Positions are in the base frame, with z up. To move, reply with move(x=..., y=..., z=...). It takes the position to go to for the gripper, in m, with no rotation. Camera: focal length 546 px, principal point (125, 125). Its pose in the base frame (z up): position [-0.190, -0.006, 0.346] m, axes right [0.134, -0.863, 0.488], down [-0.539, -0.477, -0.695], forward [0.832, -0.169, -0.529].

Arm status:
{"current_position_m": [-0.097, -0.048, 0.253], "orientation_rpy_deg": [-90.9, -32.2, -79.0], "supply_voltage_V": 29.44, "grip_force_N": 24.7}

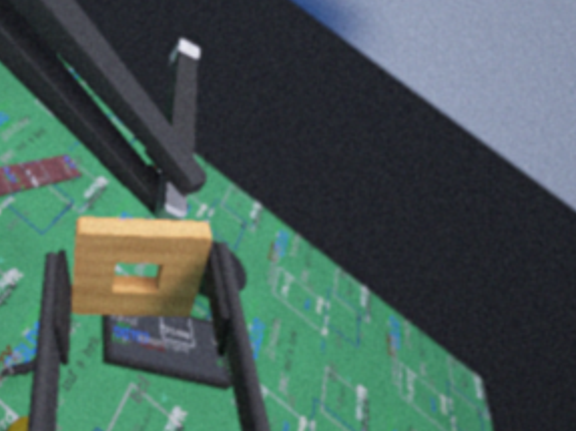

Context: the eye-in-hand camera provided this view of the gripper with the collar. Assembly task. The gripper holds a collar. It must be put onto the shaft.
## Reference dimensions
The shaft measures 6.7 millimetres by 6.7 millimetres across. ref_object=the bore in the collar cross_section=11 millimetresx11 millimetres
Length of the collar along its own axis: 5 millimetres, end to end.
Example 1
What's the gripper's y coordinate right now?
-0.048
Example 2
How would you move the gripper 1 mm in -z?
move(x=-0.097, y=-0.048, z=0.252)
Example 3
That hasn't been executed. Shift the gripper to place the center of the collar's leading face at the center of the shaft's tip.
move(x=-0.075, y=-0.057, z=0.252)
